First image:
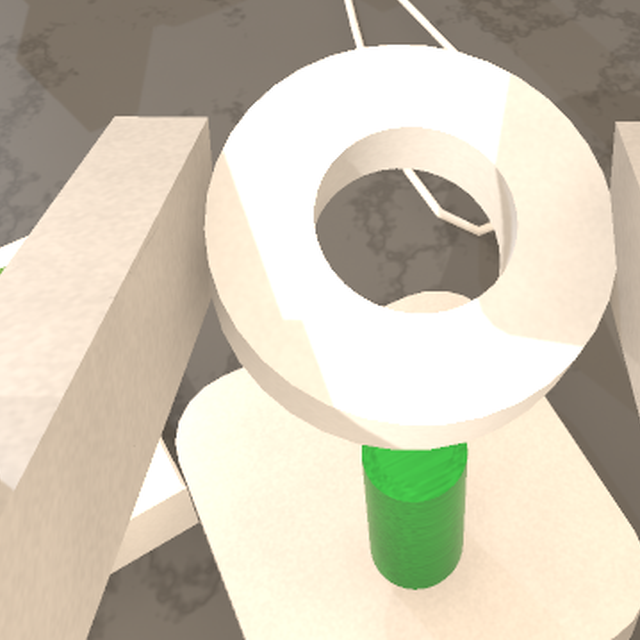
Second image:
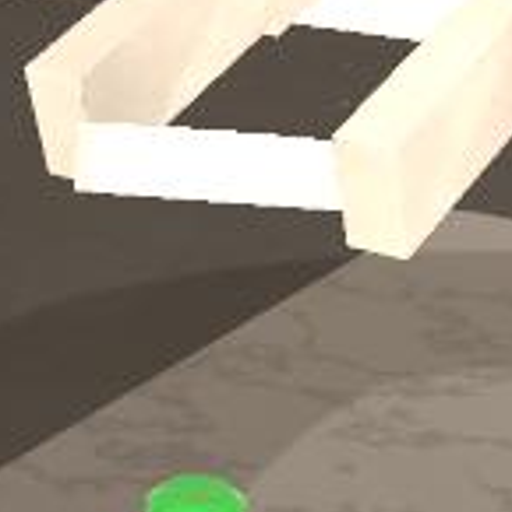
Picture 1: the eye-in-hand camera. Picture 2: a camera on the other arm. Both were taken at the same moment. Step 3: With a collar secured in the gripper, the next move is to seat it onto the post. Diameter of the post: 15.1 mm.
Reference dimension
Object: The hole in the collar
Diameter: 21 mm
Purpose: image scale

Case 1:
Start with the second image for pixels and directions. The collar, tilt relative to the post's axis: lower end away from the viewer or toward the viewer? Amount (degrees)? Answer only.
16.1 degrees toward
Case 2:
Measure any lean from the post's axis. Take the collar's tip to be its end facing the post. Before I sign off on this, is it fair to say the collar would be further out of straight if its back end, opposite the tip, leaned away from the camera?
Yes
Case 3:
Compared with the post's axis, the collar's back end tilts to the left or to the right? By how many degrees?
0.5 degrees right
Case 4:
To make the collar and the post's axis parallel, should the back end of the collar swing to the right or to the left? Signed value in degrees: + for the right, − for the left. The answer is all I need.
-0.5
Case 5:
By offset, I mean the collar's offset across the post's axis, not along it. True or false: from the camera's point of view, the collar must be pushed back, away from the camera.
False
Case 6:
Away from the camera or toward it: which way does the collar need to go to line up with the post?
toward
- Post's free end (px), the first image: (414, 443)
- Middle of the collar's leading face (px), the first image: (406, 253)
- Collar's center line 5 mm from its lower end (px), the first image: (411, 234)
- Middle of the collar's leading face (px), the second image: (222, 201)
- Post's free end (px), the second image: (197, 490)
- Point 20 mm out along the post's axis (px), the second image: (204, 367)
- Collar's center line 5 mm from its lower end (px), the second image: (224, 167)
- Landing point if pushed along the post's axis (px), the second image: (205, 486)
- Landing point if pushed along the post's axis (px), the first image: (411, 455)
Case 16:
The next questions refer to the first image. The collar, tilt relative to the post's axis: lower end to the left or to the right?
Left
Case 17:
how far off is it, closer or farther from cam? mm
closer, 1.7 mm
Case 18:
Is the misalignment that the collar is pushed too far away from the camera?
No
